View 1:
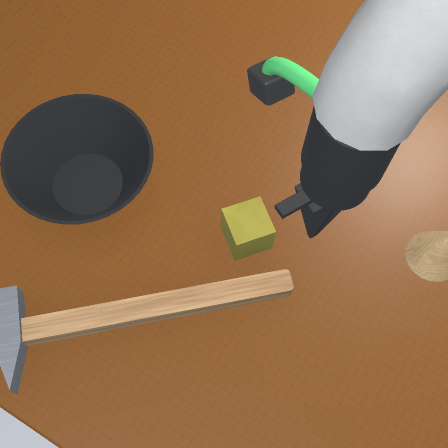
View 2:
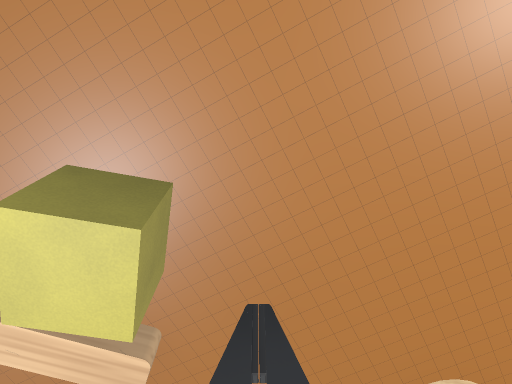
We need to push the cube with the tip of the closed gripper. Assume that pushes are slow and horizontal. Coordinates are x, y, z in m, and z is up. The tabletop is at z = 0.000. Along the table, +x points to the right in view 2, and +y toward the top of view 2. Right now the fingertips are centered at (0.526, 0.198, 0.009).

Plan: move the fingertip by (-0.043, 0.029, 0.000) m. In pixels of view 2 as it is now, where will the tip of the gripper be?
(139, 241)

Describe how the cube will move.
It slides along with almost no turn.

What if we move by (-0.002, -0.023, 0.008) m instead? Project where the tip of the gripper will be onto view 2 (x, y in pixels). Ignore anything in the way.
(252, 367)

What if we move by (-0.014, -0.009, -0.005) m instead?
(224, 315)
